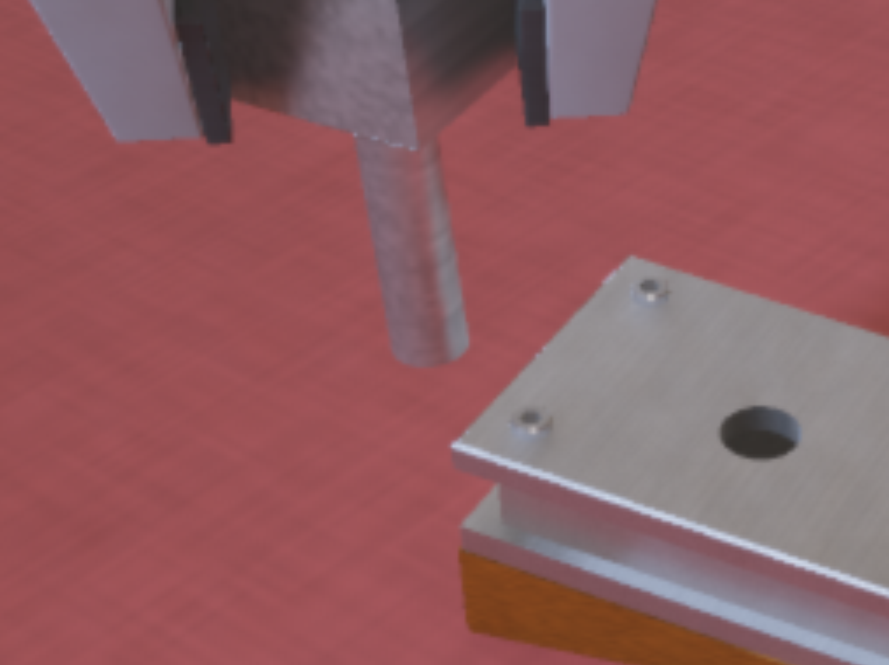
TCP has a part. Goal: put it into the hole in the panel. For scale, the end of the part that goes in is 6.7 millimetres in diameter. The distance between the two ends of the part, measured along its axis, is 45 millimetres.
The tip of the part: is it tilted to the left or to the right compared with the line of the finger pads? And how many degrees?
right, 2°

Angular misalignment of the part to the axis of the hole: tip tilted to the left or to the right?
right

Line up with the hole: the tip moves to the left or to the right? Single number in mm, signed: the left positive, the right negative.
-29.7

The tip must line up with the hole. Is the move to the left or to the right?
right

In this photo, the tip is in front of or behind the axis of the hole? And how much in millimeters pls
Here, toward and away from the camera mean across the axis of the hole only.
in front, 3.3 mm

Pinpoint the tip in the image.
x=430, y=344

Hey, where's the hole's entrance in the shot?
x=760, y=432

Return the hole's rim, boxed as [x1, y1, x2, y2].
[719, 406, 801, 460]

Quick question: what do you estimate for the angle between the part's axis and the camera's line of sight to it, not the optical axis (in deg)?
53°

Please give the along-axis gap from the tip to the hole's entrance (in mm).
15.3 mm

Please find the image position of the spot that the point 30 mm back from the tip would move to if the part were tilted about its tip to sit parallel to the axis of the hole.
x=395, y=52

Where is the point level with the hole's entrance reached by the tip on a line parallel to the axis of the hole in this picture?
x=445, y=471
